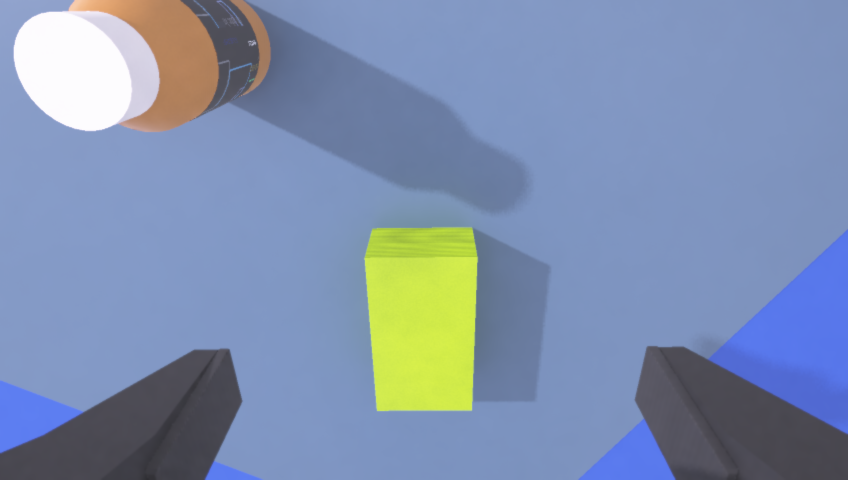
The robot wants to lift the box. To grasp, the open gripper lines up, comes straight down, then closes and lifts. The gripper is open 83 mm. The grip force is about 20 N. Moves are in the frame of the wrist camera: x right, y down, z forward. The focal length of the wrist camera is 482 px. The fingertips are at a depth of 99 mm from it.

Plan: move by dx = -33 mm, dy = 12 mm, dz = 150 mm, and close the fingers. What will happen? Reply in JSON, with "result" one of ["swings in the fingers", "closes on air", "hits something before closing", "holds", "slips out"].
{"result": "hits something before closing"}

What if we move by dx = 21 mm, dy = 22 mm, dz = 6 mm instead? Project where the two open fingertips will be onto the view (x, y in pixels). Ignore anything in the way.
(341, 467) and (723, 467)
